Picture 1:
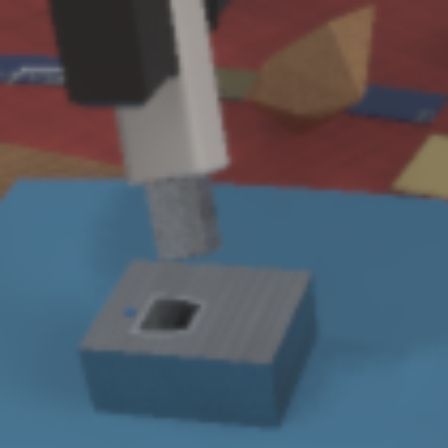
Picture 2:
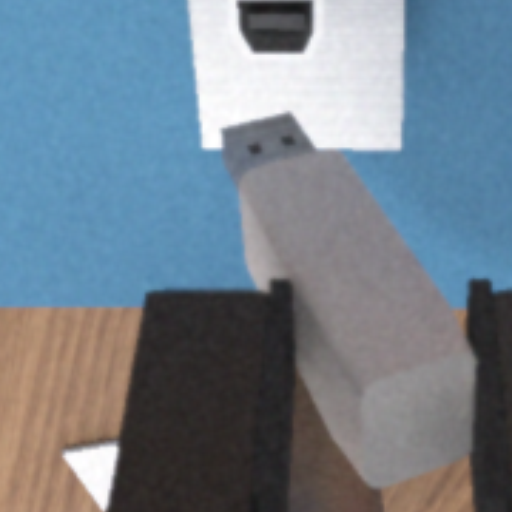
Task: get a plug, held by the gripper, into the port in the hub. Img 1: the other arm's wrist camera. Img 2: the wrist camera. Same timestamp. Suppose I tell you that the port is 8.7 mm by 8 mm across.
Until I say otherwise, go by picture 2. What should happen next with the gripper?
Tilt the plug's tail end 20.9 deg to the left and 14.5 deg further from the camera, pivoting on its tip. Move the plug 0.6 mm to the right and 6.2 mm nearer to the camera. Then guide it straight in.
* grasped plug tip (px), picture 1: [192, 253]
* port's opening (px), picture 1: [170, 315]
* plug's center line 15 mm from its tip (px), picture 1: [175, 156]
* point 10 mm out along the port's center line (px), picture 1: [160, 264]
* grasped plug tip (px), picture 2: [257, 146]
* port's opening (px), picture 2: [276, 26]
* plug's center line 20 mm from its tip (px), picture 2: [321, 254]
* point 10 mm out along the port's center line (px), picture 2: [270, 84]
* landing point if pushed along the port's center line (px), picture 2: [266, 66]
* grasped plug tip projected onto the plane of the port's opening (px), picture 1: [203, 323]
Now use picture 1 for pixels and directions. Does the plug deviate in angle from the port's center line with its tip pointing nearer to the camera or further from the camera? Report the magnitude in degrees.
25.3 deg nearer
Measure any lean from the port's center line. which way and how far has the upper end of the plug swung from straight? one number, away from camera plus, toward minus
+25.3°
